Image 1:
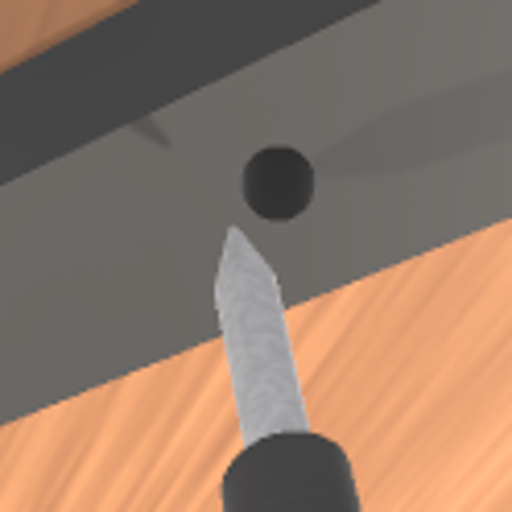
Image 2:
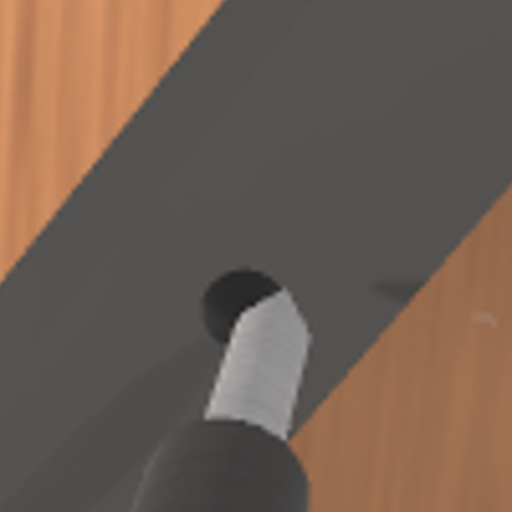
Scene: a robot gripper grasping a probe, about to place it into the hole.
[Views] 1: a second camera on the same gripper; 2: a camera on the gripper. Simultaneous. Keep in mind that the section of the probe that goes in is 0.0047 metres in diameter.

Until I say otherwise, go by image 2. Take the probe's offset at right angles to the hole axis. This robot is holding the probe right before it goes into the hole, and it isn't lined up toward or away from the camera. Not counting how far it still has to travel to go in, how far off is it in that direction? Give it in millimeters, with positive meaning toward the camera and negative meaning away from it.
+2.2 mm
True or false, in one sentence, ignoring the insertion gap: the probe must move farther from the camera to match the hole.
True, it must move farther from the camera.
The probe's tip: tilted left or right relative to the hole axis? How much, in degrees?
11° right
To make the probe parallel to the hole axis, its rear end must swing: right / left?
Right
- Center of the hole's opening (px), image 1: (278, 184)
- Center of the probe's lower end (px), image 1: (233, 230)
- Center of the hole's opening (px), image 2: (244, 309)
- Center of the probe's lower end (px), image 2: (283, 295)
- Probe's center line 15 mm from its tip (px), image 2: (255, 393)
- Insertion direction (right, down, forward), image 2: [0.00, -0.36, 0.93]
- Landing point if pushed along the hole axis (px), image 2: (278, 271)
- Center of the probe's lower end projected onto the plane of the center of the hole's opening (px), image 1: (236, 201)
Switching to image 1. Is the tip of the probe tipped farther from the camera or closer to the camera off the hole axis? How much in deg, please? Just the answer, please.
4° closer
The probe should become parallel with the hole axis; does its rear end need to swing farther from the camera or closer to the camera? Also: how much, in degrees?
4° closer
